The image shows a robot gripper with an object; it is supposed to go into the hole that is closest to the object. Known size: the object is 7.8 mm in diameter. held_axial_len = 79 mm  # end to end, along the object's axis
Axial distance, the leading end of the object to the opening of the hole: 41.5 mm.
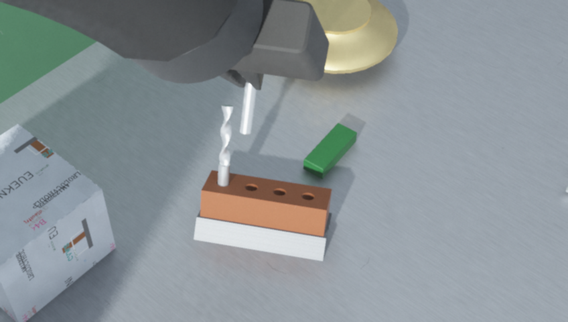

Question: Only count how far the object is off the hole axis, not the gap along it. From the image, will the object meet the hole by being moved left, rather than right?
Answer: No
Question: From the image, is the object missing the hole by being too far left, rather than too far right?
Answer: Yes
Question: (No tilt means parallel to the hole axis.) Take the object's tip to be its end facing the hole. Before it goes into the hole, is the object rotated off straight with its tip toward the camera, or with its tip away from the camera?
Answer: It's rotated with its tip toward the camera.
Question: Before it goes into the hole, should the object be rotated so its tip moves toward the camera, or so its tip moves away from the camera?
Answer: It should be rotated so its tip moves away from the camera.
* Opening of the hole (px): (251, 187)
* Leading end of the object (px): (245, 133)
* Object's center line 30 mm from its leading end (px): (250, 89)
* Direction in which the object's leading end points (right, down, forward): [-0.13, 0.95, 0.30]
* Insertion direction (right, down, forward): [-0.08, 0.87, 0.48]
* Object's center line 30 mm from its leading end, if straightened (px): (248, 92)
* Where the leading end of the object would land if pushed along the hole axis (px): (241, 186)
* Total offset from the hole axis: 6.5 mm
